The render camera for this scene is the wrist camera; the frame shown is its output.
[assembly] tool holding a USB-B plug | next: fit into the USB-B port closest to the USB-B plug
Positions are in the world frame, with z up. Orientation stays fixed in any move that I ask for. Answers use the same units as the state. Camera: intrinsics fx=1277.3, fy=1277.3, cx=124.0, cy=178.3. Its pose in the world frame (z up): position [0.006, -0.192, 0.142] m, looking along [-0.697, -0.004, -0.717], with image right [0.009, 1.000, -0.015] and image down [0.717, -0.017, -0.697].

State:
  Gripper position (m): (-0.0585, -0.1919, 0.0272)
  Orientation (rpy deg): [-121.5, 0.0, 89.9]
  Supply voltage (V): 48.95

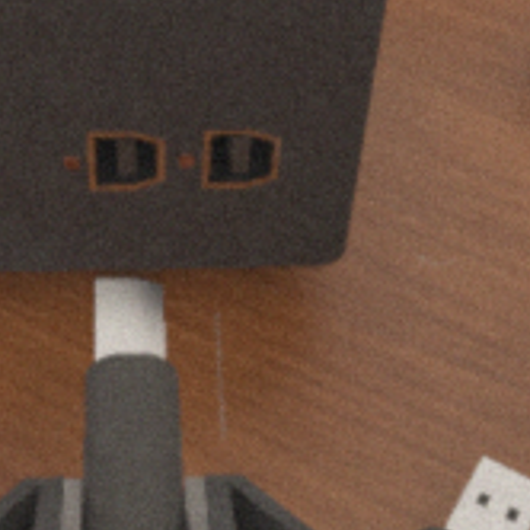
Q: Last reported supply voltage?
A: 48.95 V

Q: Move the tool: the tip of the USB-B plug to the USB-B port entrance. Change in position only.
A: (-0.0222, -0.0001, 0.0000)
